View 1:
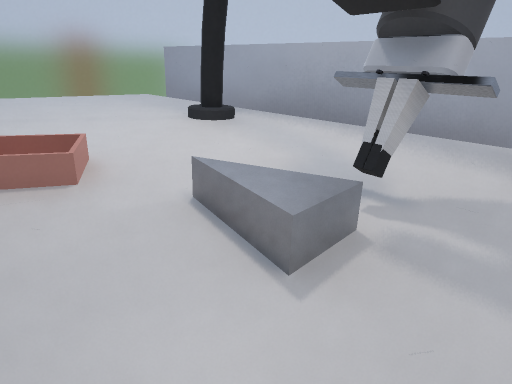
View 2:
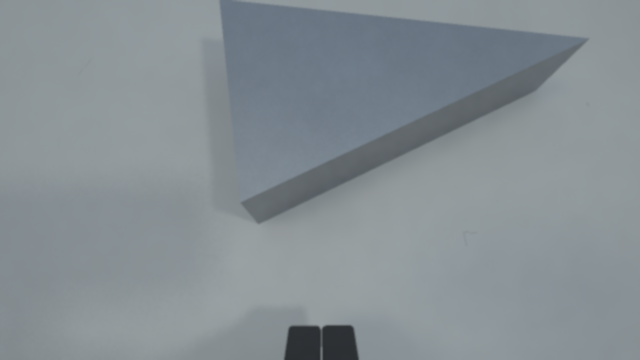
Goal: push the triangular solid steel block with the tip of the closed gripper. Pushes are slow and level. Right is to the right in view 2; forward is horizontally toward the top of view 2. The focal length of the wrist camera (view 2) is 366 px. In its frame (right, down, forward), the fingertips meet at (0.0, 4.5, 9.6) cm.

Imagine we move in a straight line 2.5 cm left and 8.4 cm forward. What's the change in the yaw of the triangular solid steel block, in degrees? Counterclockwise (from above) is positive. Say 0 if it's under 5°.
-45
